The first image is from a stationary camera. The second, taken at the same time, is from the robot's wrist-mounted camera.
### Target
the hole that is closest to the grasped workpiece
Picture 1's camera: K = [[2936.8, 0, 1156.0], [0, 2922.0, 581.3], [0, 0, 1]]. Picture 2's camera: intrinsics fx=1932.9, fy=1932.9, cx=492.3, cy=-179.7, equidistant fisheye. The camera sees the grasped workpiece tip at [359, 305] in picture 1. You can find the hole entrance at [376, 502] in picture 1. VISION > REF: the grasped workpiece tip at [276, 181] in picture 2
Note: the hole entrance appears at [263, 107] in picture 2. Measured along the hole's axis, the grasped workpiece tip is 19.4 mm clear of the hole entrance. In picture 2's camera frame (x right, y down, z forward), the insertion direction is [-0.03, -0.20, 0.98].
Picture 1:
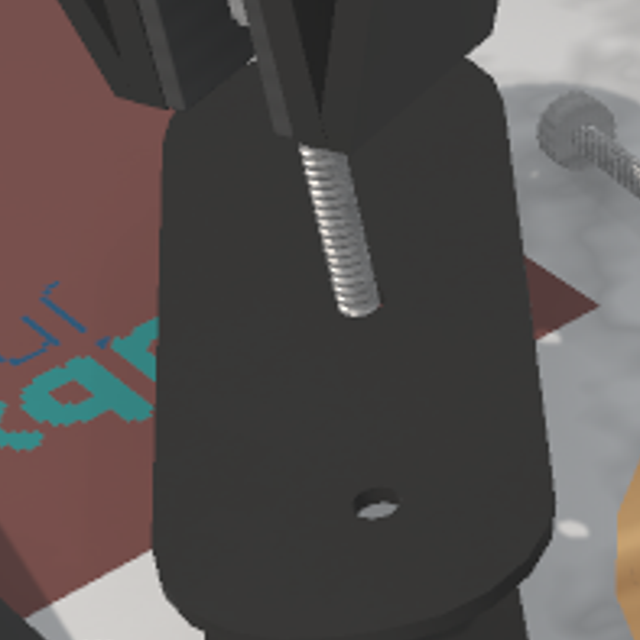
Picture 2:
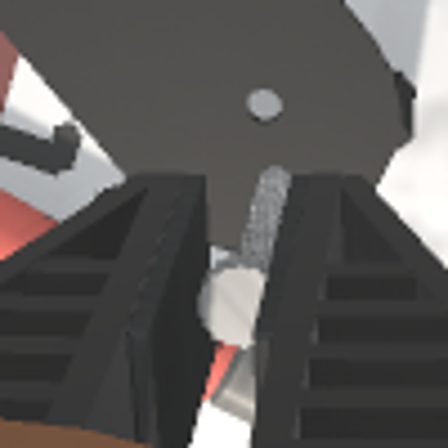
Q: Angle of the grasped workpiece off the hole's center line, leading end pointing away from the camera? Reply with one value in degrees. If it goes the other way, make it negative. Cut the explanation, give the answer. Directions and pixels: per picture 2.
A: 0

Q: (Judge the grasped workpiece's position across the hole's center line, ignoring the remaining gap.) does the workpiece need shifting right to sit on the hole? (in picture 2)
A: no

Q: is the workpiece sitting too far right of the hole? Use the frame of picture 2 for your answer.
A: yes
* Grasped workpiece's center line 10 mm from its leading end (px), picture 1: [331, 186]
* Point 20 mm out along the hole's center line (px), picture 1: [326, 288]
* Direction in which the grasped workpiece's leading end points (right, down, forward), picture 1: [0.01, 0.75, 0.66]
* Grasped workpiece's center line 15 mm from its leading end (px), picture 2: [258, 247]
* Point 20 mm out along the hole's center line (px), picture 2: [245, 182]
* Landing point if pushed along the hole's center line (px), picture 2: [290, 108]
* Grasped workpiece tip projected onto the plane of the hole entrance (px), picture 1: [405, 513]

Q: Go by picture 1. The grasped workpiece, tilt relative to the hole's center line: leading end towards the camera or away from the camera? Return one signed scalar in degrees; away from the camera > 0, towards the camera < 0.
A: -1
